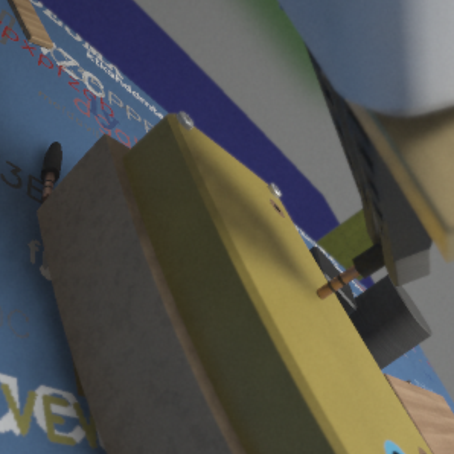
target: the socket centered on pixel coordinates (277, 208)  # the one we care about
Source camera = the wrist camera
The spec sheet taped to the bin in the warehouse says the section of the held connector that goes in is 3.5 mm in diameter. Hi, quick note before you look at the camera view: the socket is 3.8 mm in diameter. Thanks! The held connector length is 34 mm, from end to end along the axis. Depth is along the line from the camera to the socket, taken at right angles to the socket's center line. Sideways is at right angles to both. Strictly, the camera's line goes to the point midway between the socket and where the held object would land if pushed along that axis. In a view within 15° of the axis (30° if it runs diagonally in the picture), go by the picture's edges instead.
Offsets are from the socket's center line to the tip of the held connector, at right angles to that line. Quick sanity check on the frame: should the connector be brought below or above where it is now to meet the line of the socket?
Above

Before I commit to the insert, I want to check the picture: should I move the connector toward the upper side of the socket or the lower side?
Move it toward the upper side in the picture.

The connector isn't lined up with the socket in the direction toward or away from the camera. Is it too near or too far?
Too near

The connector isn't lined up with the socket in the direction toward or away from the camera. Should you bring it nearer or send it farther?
Farther

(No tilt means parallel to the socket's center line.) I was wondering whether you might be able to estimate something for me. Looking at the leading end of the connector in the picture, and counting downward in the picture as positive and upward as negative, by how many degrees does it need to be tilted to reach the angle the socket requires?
+2°

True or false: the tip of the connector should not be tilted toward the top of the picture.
True
